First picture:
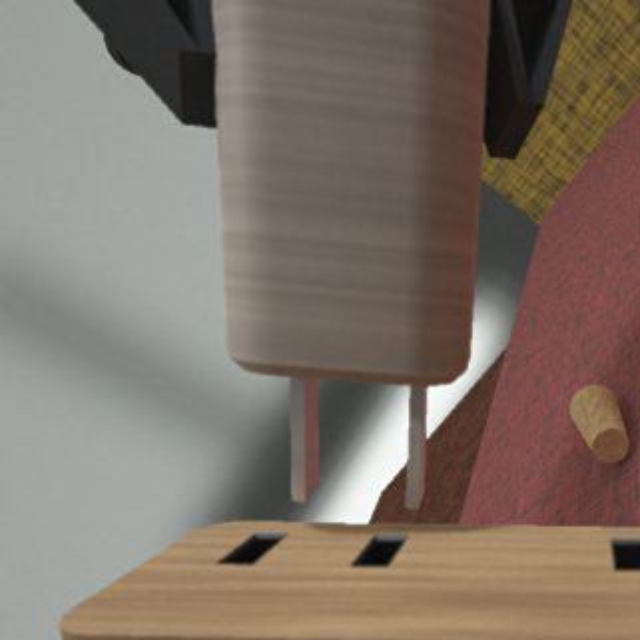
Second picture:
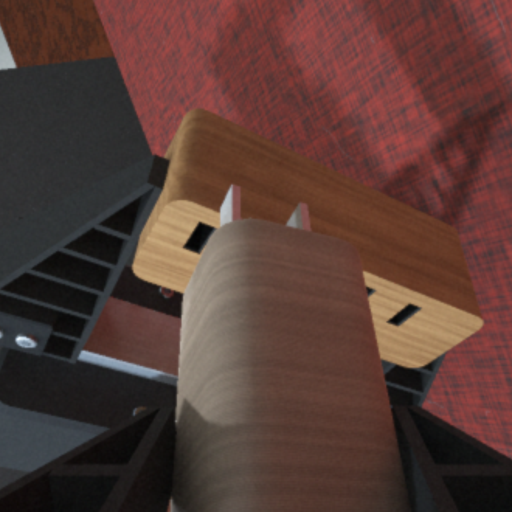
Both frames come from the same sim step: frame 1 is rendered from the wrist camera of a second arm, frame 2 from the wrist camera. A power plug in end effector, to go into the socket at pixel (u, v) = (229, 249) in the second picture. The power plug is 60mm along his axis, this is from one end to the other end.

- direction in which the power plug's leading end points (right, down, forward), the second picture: [-0.06, -0.78, 0.62]
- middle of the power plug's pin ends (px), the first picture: (360, 499)
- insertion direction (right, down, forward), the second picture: [0.01, -0.76, 0.65]
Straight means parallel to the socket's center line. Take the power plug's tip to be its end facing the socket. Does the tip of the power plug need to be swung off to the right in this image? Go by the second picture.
Yes.
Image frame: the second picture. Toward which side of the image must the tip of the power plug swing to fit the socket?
Right
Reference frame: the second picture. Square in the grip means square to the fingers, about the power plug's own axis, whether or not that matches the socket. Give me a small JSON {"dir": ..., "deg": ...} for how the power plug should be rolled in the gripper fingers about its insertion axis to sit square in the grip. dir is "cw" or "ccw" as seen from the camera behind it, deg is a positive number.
{"dir": "ccw", "deg": 24.5}
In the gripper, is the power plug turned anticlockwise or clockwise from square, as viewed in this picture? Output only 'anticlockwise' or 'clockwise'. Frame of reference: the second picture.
clockwise
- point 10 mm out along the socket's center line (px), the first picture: (308, 451)
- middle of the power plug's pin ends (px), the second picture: (263, 205)
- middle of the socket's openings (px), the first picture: (317, 549)
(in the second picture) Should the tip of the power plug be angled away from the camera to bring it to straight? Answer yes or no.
yes
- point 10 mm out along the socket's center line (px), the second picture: (225, 289)
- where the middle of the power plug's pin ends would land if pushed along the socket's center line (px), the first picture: (361, 504)
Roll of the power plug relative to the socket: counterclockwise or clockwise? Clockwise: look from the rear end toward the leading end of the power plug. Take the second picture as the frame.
counterclockwise
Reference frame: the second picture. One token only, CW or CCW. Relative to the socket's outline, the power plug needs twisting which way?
CW
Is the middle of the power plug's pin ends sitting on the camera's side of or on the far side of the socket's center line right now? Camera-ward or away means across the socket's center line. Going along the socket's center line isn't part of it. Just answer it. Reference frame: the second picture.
camera's side
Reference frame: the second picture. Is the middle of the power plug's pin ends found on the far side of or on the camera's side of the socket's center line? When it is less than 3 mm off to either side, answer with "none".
camera's side
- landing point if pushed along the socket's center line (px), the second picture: (263, 202)
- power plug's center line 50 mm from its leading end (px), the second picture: (282, 499)
